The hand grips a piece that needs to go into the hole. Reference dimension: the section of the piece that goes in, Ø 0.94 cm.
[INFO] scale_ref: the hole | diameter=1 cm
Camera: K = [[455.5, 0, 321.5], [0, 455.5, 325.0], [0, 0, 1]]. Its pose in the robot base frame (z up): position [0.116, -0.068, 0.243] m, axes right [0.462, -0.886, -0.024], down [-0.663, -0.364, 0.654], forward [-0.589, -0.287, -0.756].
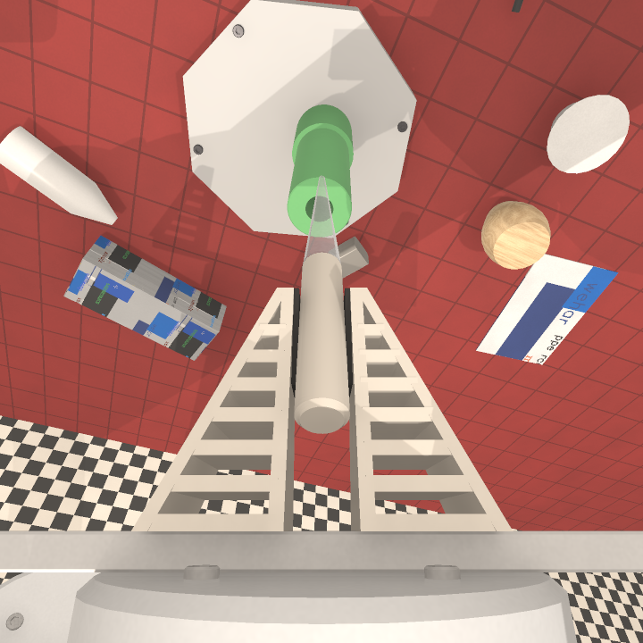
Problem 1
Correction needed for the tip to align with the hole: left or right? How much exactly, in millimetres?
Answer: 0 mm
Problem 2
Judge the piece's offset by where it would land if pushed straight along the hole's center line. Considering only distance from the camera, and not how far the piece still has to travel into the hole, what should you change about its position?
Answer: Move it farther from the camera
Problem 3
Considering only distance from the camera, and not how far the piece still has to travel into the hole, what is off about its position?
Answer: It is too close to the camera
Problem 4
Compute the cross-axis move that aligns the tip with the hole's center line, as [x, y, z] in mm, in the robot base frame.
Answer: [-13.0, -5.6, 0.0]
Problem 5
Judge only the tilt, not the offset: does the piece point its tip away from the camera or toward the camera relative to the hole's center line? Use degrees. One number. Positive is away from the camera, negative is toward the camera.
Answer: -1
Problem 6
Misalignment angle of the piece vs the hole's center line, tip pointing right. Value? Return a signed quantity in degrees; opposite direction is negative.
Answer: -1
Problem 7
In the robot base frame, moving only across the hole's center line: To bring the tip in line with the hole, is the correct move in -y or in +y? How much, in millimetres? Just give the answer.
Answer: -y, 6 mm
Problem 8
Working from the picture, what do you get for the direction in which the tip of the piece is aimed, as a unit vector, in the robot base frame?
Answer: [0.00, 0.03, -1.00]
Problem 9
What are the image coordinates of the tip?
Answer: (322, 178)
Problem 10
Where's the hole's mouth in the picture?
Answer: (319, 209)
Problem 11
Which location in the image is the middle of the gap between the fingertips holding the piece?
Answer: (322, 298)
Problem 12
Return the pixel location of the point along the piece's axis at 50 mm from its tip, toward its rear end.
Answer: (322, 264)
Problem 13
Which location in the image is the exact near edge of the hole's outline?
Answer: (320, 196)
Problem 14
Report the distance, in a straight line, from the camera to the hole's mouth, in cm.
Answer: 16.8 cm
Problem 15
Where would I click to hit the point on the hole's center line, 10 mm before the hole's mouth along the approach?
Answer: (318, 222)
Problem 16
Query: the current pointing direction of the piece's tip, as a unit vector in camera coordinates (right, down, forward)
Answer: [0.00, -0.67, 0.75]
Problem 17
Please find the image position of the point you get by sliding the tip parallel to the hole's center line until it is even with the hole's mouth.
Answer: (322, 170)
